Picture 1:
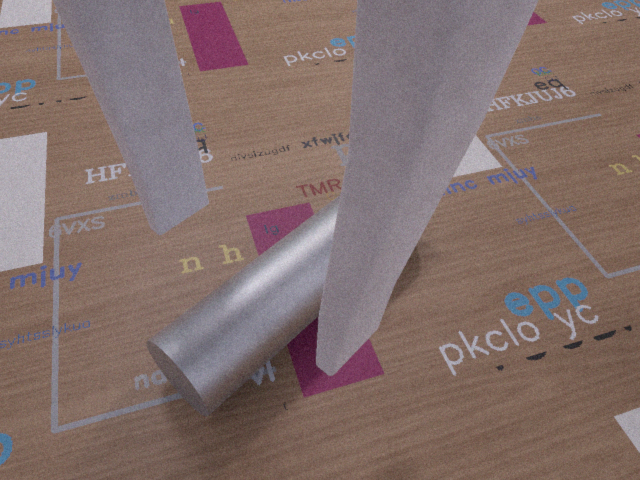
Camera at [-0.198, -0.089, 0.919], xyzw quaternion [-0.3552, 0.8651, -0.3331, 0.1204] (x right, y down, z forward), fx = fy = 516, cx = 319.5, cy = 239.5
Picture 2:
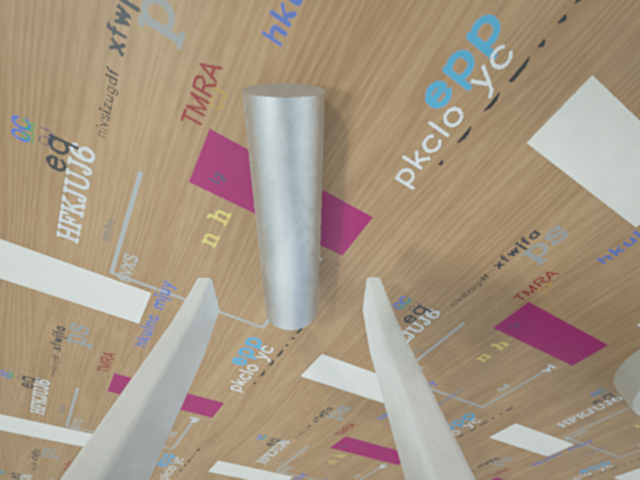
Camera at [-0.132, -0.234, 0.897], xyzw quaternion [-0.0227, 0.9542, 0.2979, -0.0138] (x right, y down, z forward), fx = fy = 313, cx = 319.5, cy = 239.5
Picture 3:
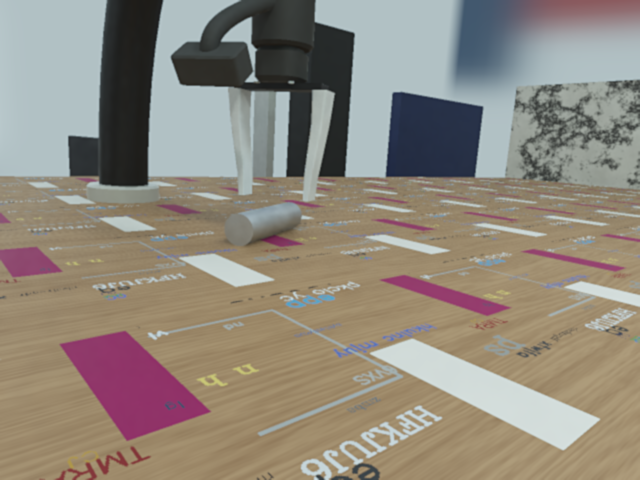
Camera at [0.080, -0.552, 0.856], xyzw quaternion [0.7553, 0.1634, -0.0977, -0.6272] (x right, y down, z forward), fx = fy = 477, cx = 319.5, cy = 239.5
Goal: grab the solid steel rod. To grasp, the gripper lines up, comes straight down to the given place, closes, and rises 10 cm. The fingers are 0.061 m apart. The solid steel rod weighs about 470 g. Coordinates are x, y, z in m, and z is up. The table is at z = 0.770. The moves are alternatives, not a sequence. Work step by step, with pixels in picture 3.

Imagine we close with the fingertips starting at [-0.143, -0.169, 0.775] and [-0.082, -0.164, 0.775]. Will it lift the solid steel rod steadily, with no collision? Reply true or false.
Open fingertips: [246, 229] and [307, 236]
Their height above the table: 0.005 m
Way in: clear.
The fingers overlap it by 0.022 m from their tips.
Width at the pads: 0.026 m
Once gripped, the pads press on it head-on.
Weight: about 470 g
Center of mass: [266, 221], 0.004 m horizontally from the middle of where it's gripped
The pads can hold that.
Answer: true

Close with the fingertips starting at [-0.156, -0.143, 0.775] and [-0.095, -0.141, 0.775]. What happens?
Open fingertips: [247, 224] and [304, 231]
Their height above the table: 0.005 m
Way in: clear.
The fingers overlap it by 0.023 m from their tips.
Width at the pads: 0.026 m
Once gripped, the pads press on it head-on.
Weight: about 470 g
Center of mass: [266, 221], 0.022 m horizontally from the middle of where it's gripped
The pads can hold that.
Answer: It's held firmly, and lifts cleanly.

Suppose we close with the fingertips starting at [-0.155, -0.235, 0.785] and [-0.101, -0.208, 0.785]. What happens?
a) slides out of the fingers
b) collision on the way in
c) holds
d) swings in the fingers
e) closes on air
Open fingertips: [190, 227] and [266, 230]
Their height above the table: 0.015 m
Way in: clear.
The fingers overlap it by 0.012 m from their tips.
They meet a corner or a slope.
That's too steep for friction to hold.
Answer: a
